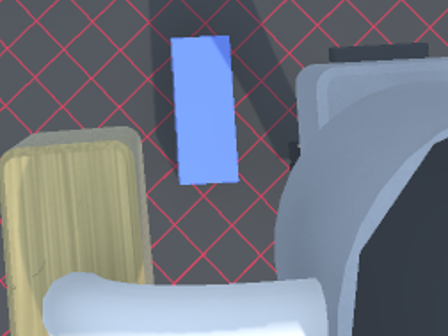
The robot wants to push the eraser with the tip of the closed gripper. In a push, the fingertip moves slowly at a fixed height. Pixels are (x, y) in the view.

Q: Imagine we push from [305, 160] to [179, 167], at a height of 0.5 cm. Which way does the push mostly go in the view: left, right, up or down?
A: left

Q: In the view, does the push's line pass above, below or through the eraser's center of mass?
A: Below it

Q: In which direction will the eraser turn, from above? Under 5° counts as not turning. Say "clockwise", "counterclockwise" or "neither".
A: clockwise
